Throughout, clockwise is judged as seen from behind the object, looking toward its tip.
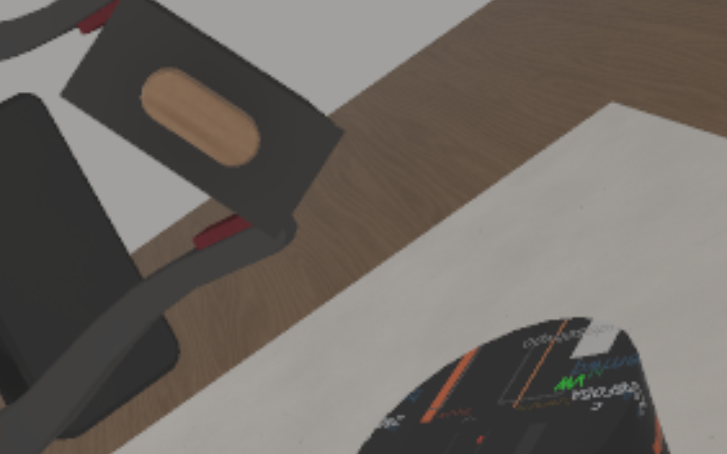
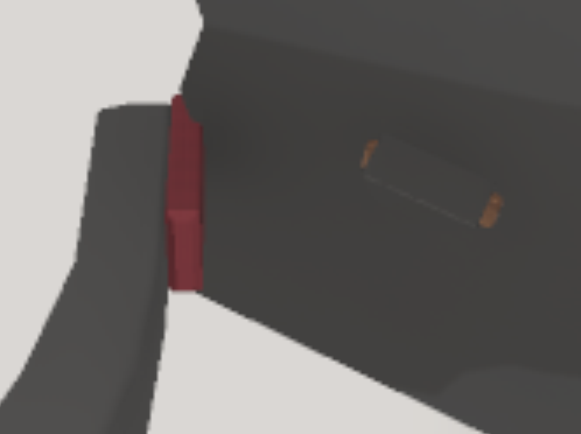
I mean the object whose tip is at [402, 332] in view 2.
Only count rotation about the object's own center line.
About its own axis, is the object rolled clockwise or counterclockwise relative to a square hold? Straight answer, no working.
clockwise

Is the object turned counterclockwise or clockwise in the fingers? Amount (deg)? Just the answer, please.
28 deg clockwise
